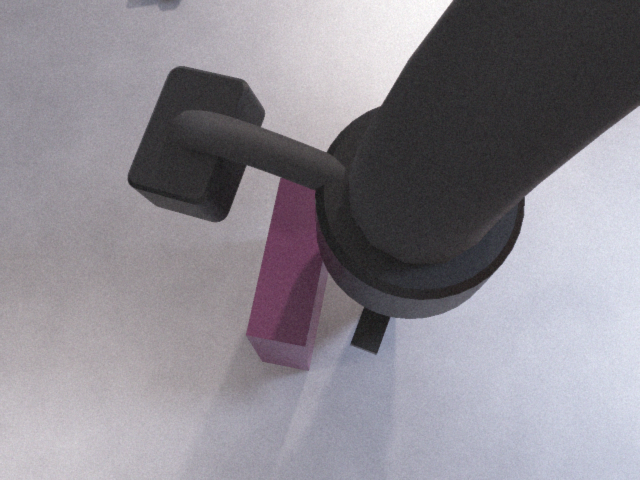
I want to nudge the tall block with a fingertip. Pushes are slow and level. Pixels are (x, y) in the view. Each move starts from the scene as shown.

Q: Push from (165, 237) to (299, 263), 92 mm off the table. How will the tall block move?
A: It starts to tip over.

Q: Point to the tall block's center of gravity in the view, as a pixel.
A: (296, 283)

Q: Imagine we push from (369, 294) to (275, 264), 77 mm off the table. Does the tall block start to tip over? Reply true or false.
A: true
